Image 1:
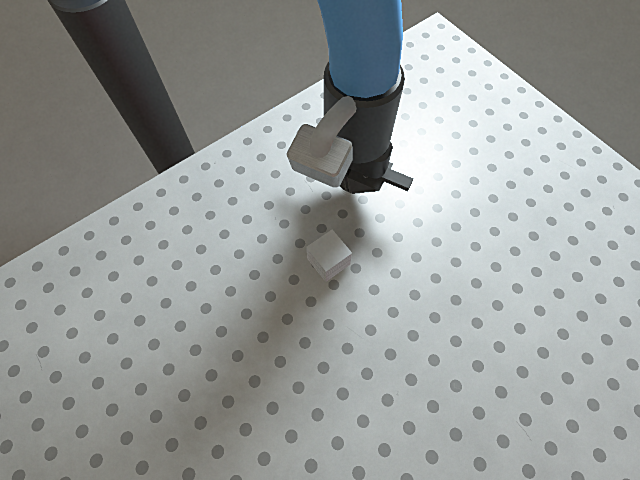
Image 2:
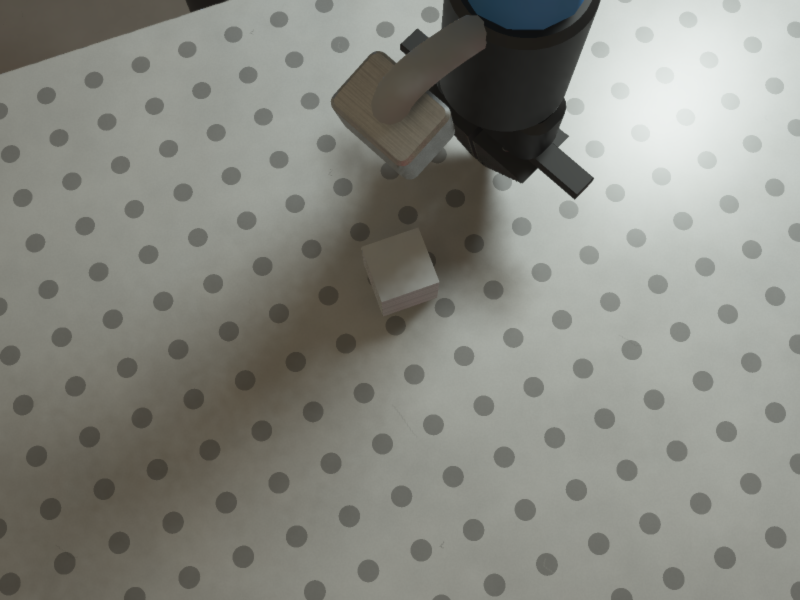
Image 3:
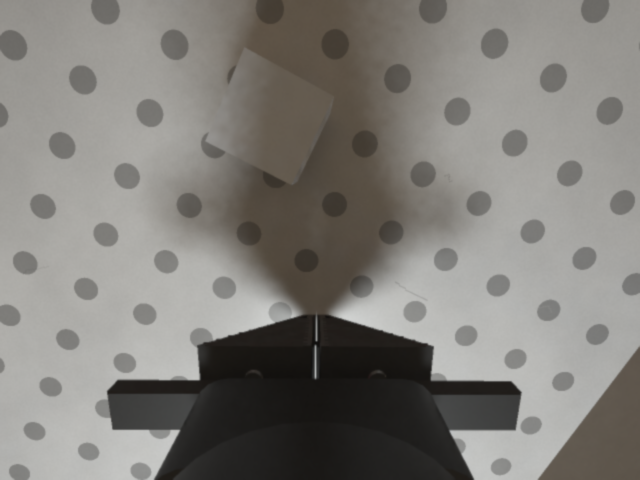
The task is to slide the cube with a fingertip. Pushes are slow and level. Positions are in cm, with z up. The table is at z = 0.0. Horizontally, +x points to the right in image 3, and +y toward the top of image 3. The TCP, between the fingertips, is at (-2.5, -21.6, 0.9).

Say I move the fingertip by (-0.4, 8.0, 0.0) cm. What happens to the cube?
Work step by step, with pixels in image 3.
The push goes from (316, 328) to (305, 132).
In image 3, it goes mostly up.
The center of mass is at (275, 125).
The push's line passes right of the center of mass.
Pushing up, right of the center of mass, turns it counterclockwise.
Answer: It slides, and turns counterclockwise by about 25° (seen from above).
